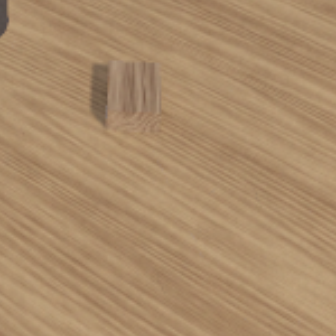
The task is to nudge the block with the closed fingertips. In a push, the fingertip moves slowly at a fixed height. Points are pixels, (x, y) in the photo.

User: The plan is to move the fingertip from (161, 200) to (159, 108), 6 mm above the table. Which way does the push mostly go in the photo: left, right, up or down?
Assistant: up

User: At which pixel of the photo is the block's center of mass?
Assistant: (133, 96)

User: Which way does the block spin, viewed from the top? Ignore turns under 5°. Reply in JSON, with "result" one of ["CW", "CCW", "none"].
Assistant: {"result": "CCW"}
